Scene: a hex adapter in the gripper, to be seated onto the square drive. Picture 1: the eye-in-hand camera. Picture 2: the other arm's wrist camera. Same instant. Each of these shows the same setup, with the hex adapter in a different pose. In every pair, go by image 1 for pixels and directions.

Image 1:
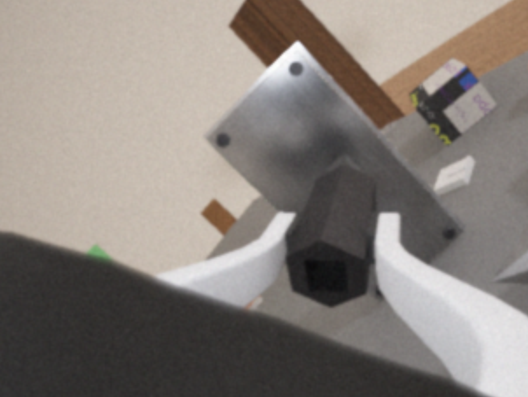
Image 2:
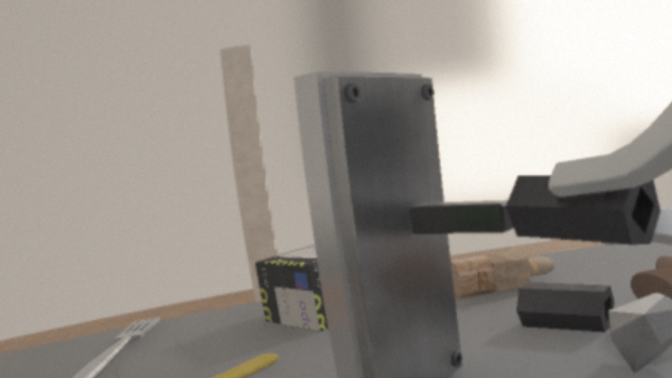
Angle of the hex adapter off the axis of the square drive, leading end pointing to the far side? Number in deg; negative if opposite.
-8

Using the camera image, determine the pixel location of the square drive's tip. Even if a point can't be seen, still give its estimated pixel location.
[350, 195]

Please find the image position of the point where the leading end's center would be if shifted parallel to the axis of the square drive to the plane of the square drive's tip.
[345, 187]

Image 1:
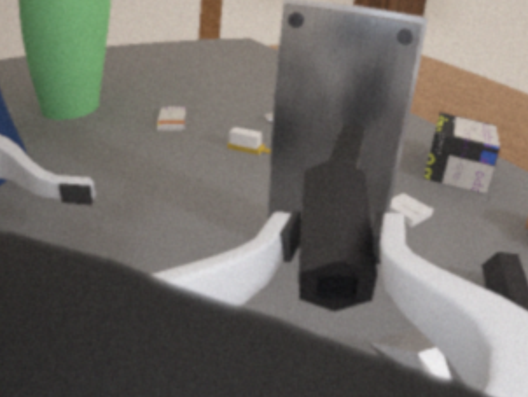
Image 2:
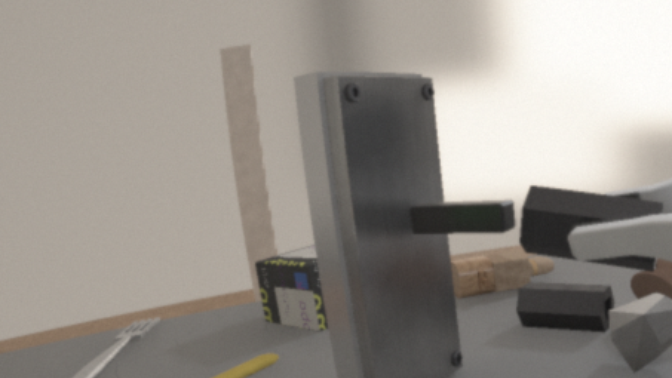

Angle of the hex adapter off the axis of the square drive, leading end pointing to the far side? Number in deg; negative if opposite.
-8

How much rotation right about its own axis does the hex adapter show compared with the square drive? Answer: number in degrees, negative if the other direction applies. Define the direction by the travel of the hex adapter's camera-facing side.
-2

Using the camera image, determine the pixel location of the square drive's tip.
[341, 173]

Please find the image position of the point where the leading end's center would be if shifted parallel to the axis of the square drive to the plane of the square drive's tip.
[336, 175]

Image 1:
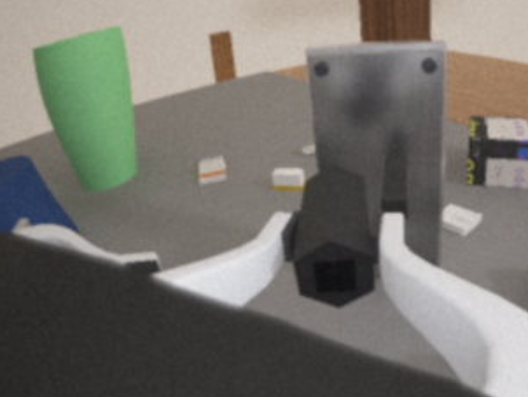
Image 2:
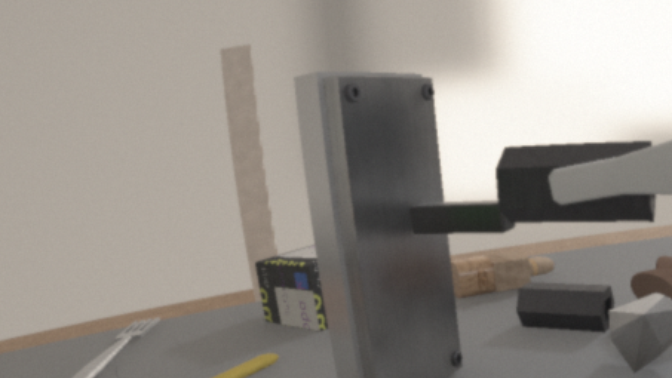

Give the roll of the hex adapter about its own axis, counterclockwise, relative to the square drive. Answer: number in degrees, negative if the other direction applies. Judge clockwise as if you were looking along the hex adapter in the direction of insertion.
0

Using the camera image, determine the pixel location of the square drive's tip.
[394, 209]

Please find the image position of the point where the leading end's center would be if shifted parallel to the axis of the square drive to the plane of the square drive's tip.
[339, 180]

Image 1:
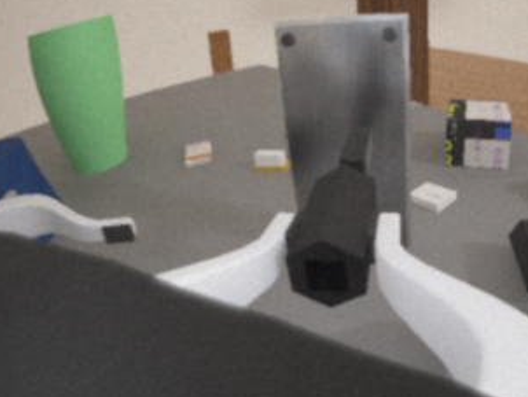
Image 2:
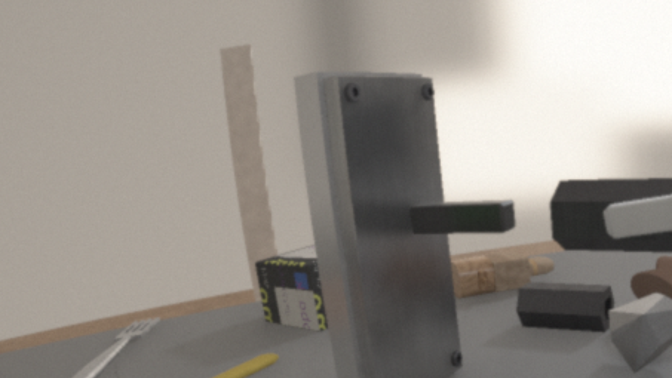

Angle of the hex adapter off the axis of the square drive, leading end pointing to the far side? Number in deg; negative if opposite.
0

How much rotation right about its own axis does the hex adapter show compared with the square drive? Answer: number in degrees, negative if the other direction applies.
0

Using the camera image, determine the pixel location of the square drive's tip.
[352, 170]

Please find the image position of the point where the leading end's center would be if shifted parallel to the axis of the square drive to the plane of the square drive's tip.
[352, 170]
